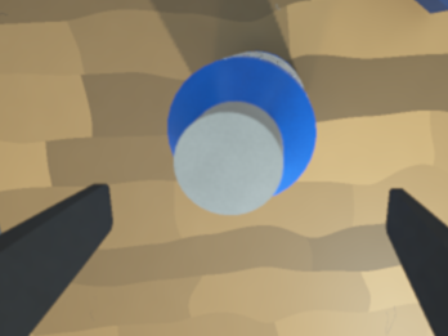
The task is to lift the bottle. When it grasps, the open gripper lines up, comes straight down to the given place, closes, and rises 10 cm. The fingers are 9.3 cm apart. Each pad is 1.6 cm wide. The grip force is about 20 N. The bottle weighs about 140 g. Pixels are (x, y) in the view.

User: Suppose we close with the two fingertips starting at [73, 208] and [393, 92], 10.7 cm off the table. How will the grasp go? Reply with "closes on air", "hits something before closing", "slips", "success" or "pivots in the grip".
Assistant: success
